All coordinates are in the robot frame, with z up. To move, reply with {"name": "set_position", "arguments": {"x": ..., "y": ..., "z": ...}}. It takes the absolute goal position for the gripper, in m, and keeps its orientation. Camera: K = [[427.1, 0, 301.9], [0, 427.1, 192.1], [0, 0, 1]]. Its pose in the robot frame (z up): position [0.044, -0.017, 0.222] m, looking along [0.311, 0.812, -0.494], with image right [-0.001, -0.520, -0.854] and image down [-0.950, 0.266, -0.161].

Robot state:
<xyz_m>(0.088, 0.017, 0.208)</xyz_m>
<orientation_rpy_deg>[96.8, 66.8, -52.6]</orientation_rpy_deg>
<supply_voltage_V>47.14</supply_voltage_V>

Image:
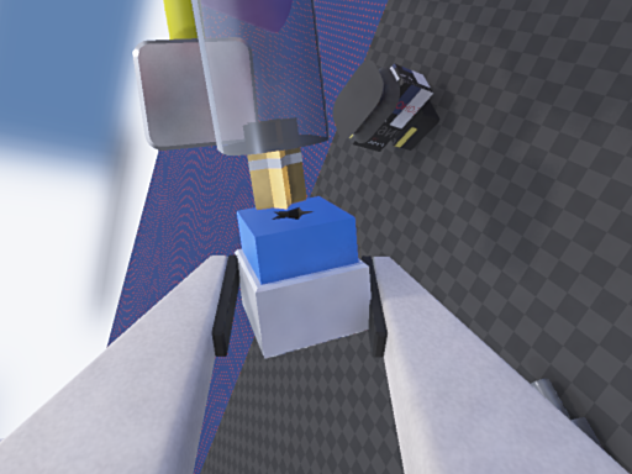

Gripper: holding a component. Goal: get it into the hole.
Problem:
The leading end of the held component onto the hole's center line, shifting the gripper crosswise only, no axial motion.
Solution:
{"name": "set_position", "arguments": {"x": 0.103, "y": 0.037, "z": 0.196}}
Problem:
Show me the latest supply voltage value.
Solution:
47.14 V
